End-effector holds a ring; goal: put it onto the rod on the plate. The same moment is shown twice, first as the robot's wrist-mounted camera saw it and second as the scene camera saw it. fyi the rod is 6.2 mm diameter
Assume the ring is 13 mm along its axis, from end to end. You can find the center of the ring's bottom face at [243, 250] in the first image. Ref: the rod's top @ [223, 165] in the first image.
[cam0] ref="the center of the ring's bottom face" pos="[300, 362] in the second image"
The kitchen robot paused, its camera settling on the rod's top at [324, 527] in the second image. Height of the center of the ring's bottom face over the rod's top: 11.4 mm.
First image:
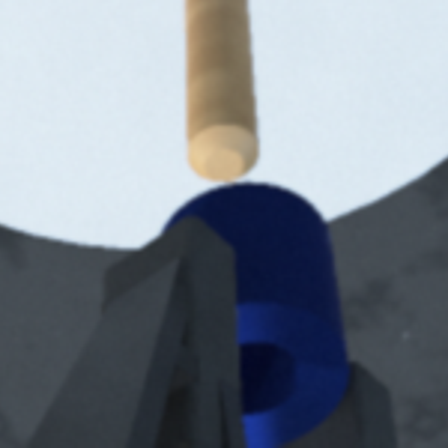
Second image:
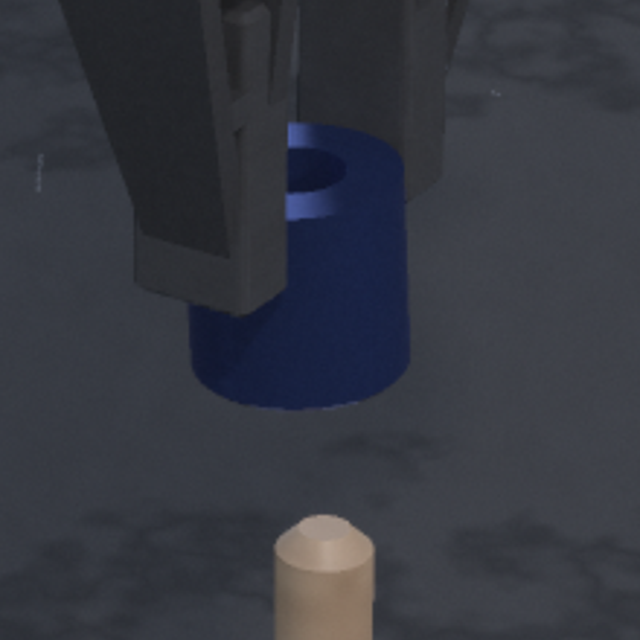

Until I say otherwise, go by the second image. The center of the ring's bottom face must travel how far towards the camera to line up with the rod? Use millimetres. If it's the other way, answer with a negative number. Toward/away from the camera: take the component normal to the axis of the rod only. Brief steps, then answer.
The second image: leading end at [300, 362], rod at [324, 527]
The first image: leading end at [243, 250], rod at [223, 165]
Let g be the gap along the axis, d the offset away from the second image's camera, and s the offset to the right in the second image
s ≈ -1.6 mm
In the second image it looks 10.3 mm out along the axis: 0.88 g + 0.48 d = 10.3
In the first image it looks 1.3 mm across the axis (right is positive): 0.93 d - 0.38 s = 1.3
Solving: g = 11.3 mm, d = 0.7 mm
=> 0.7

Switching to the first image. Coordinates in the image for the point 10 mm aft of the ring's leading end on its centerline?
[250, 343]

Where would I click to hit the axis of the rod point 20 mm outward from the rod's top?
[231, 347]

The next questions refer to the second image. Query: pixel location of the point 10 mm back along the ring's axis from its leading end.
[294, 219]

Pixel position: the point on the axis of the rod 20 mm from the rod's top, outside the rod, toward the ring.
[326, 244]

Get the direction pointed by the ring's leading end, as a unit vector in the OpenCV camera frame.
[0.08, 0.92, 0.39]

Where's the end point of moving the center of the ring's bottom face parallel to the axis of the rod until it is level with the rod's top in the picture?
[299, 521]

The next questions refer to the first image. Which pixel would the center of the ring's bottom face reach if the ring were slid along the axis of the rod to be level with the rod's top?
[238, 153]
